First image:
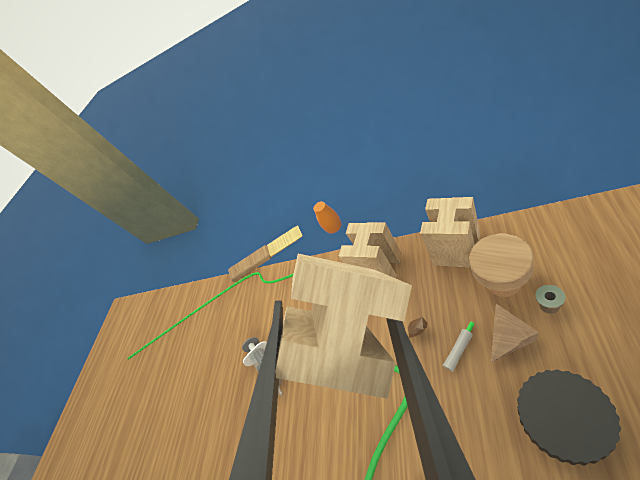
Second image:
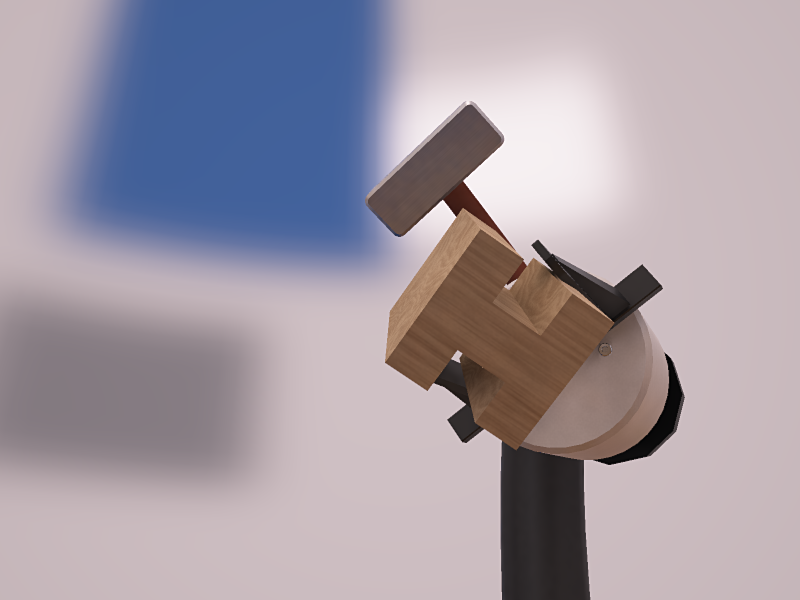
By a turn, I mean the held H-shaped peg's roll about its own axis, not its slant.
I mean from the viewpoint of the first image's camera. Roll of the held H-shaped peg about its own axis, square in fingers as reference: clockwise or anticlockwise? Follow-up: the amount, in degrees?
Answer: 14 degrees clockwise
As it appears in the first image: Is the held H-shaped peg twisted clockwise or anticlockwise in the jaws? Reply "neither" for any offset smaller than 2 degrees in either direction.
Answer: Clockwise
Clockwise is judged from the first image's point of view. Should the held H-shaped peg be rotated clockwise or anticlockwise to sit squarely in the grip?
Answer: Anticlockwise
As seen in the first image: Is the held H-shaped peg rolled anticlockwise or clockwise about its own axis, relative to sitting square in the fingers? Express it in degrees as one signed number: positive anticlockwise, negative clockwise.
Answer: -14
